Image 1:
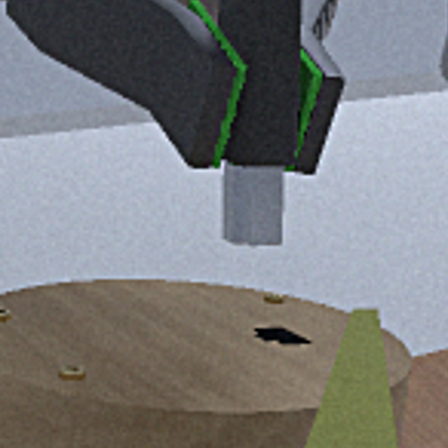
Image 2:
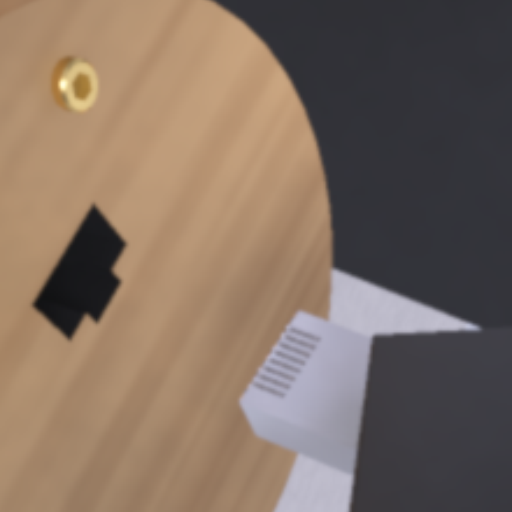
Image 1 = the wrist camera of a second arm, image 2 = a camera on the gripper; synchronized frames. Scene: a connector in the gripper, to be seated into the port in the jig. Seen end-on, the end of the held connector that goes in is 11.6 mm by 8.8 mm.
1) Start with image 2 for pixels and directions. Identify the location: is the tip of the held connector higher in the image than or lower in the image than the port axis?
lower
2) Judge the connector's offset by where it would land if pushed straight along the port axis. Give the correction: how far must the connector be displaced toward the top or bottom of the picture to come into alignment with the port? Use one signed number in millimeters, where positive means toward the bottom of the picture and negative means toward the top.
-3 mm
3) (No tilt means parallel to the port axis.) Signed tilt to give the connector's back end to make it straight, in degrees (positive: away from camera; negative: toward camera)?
-2°
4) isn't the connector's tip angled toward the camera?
yes
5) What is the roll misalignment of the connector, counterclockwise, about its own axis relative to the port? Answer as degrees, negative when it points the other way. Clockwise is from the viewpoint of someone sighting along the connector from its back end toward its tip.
-8
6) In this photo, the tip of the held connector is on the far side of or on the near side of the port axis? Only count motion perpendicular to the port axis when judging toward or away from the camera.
far side
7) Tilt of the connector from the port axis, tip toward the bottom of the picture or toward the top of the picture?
up
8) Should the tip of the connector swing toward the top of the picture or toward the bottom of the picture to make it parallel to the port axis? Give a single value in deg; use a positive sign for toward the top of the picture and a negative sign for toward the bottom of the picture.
-3
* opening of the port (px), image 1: (282, 335)
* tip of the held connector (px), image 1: (253, 240)
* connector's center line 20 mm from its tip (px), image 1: (256, 135)
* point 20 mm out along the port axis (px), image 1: (292, 237)
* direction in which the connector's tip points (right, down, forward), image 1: [-0.03, 0.97, 0.24]
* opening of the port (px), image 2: (81, 273)
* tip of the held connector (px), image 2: (275, 372)
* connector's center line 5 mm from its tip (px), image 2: (317, 389)
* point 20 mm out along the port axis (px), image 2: (249, 327)
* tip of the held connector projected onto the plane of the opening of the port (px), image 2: (121, 320)
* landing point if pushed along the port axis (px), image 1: (244, 338)
